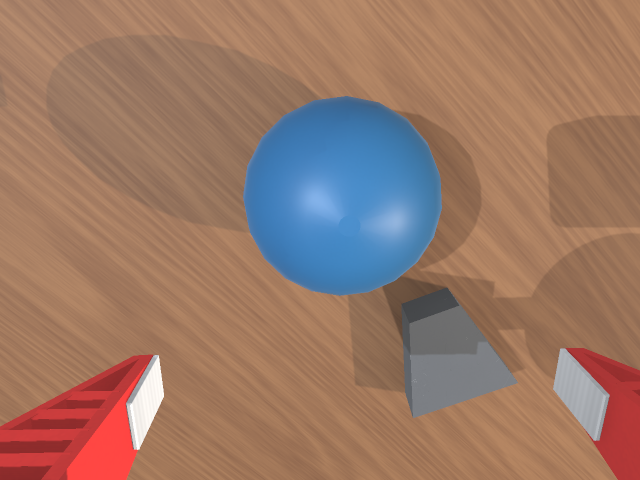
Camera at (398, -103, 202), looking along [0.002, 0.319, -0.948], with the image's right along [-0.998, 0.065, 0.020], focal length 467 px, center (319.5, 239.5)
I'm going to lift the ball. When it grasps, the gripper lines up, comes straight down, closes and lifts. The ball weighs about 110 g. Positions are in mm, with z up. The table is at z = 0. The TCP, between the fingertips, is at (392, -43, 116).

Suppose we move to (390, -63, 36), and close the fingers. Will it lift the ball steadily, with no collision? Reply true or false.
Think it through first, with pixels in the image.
Open fingertips: (223, 197) and (456, 194)
Their height above the table: 36 mm
Way in: clear.
The fingers overlap it by 35 mm from their tips.
Width at the pads: 71 mm
Once gripped, the pads press on it head-on.
Weight: about 110 g
Center of mass: (341, 197), 1 mm horizontally from the middle of where it's gripped
The pads can hold that.
Answer: true

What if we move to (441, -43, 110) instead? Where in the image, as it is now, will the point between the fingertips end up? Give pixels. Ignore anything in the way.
(141, 370)

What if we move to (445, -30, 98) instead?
(152, 388)

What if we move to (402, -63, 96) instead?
(309, 258)

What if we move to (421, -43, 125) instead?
(217, 407)
